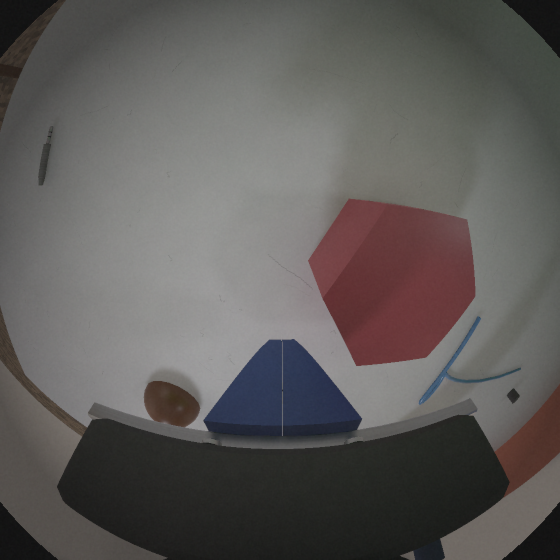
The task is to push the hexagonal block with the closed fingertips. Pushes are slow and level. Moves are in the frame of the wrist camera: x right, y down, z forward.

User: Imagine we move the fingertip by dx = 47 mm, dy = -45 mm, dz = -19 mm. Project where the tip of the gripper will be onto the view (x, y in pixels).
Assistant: (406, 244)

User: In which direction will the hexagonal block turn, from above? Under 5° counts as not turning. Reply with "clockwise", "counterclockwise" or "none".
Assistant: clockwise

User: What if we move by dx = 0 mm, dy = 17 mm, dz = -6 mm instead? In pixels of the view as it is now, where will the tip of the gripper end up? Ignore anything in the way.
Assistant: (282, 394)

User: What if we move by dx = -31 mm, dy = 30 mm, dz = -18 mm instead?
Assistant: (205, 430)

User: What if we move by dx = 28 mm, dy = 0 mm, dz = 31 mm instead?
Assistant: (330, 335)
